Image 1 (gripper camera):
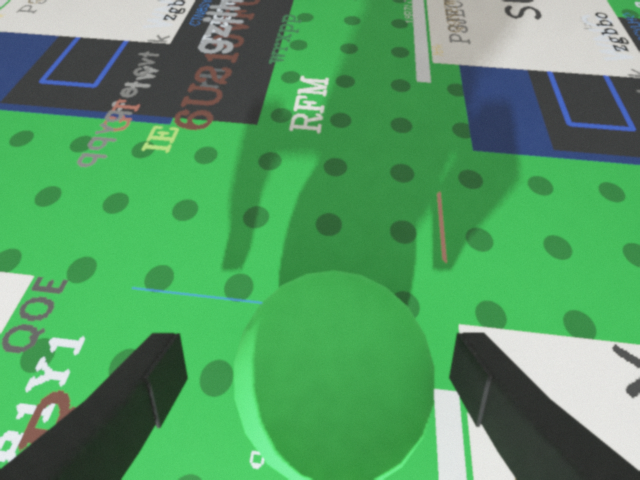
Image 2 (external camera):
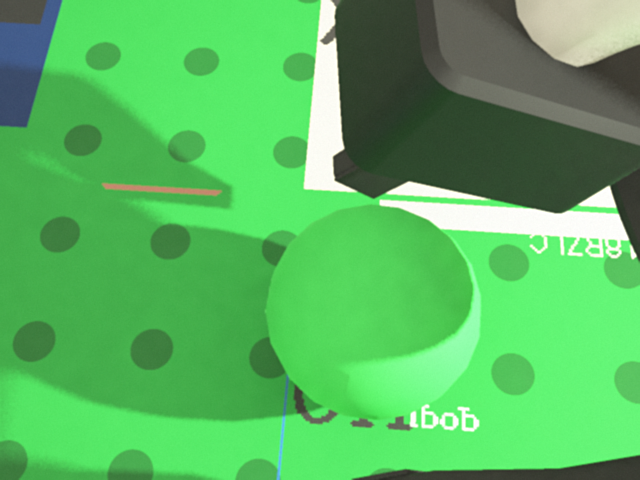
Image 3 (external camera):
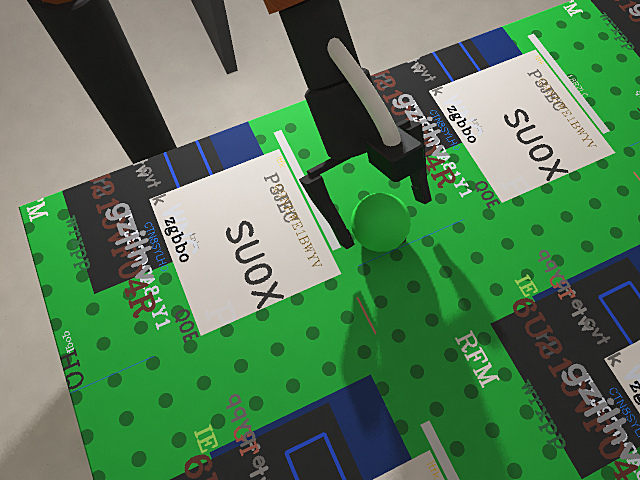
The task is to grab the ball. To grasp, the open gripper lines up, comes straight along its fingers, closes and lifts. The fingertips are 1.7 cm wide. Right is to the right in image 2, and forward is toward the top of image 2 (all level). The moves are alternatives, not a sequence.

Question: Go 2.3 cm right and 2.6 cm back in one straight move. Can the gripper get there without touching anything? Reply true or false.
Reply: false

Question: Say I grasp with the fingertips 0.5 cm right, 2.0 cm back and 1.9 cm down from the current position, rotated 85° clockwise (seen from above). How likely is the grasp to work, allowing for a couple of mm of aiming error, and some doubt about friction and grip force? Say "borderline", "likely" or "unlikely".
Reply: unlikely

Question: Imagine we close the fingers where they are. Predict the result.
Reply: It's held firmly, and lifts cleanly.

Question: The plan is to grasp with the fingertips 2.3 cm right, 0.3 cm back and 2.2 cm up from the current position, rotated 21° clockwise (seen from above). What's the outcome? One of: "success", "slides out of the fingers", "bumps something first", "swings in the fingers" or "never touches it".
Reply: never touches it

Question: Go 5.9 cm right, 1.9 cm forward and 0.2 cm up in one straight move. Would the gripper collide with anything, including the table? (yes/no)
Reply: no

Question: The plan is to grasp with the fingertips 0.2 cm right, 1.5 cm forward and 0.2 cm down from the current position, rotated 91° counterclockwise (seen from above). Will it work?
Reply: Yes.

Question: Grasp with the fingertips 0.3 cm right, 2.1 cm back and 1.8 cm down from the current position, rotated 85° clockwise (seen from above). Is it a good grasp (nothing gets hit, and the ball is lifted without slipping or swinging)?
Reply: No

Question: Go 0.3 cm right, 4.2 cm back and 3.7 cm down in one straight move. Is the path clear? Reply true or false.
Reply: false

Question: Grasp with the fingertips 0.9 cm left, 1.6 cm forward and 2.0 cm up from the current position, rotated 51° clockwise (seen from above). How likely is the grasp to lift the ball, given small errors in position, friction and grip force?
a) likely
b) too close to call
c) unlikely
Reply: b

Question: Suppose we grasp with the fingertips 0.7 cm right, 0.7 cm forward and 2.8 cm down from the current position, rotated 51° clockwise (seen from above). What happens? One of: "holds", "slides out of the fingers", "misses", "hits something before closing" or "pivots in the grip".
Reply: hits something before closing

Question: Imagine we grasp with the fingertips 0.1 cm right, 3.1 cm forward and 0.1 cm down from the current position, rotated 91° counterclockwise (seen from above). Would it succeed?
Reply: No.

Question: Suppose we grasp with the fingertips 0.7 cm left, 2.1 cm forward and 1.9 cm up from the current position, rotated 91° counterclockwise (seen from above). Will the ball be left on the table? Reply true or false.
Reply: true

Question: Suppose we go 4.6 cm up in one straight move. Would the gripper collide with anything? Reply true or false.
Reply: false

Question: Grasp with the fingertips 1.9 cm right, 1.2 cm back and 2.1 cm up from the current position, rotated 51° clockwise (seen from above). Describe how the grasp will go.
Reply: The fingers miss it, and close on air.

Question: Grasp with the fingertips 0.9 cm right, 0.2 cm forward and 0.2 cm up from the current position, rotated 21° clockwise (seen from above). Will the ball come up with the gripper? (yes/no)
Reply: yes

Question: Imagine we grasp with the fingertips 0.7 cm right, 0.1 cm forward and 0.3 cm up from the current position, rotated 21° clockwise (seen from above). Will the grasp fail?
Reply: No.

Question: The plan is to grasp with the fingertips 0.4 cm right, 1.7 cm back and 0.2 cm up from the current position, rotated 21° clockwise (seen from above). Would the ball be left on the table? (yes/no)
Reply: yes

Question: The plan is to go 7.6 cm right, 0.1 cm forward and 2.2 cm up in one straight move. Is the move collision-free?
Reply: Yes
